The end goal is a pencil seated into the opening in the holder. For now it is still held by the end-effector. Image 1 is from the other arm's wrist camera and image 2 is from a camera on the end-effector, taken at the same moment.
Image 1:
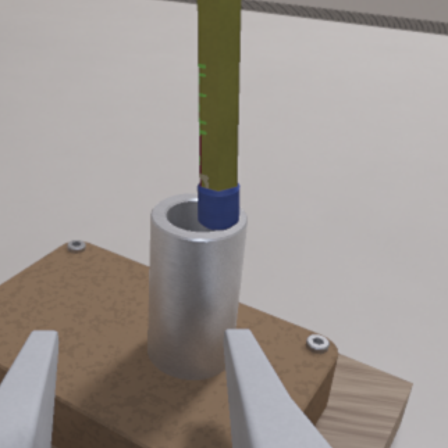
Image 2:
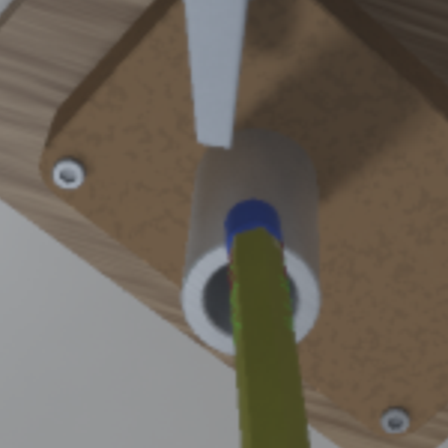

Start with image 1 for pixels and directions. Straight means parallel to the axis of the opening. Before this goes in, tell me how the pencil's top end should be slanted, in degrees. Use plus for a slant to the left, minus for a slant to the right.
-4°
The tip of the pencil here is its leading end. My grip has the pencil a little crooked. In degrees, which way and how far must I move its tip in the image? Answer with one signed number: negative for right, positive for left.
4°
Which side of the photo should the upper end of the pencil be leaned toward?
The right.
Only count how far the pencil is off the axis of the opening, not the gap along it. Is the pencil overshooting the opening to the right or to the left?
right
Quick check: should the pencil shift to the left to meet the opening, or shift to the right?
It should shift to the left.
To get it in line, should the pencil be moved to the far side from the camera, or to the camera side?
To the far side from the camera, 17.6 mm.
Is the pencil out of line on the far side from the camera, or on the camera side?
On the camera side, 17.6 mm.
